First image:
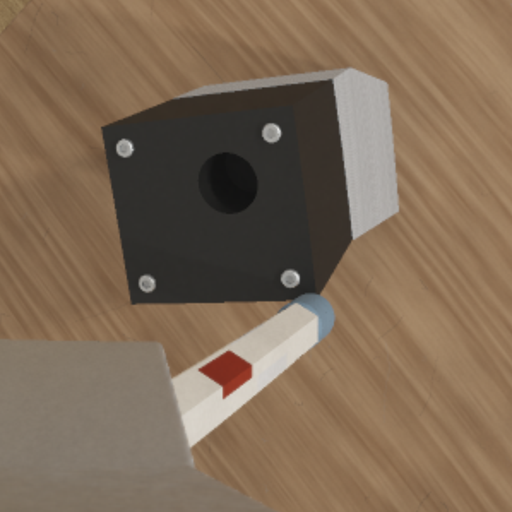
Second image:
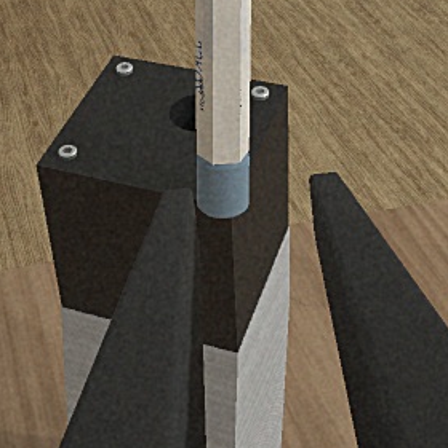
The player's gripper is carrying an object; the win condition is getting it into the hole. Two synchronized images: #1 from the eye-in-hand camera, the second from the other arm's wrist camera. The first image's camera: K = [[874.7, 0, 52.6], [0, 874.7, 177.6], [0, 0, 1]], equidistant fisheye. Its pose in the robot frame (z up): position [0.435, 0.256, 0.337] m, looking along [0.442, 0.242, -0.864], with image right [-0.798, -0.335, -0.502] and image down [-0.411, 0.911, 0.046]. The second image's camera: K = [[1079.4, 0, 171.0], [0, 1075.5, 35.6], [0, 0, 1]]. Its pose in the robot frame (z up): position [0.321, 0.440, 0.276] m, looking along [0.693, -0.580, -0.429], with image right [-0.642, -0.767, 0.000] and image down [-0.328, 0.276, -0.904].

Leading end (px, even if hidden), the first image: [312, 316]
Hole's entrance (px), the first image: [227, 183]
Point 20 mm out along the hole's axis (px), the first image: [198, 205]
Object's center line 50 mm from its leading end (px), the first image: [239, 369]
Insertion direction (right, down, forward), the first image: [0.48, -0.22, 0.85]
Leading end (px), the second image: [222, 206]
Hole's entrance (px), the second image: [198, 112]
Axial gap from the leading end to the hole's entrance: 0.27 cm
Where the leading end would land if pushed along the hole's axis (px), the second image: [223, 216]
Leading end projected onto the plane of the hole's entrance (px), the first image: [314, 312]
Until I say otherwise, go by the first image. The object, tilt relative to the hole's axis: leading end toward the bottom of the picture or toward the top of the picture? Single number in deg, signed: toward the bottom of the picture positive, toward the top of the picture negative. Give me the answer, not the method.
10.1
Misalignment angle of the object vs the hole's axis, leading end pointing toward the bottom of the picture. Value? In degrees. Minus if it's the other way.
10.1
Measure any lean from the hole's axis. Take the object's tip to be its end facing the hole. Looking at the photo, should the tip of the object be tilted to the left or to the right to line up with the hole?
To the left.
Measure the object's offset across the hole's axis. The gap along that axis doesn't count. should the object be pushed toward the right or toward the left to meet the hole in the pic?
toward the left
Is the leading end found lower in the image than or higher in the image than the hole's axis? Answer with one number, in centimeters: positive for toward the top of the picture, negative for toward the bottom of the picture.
-2.72
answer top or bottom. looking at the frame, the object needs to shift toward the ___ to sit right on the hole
top
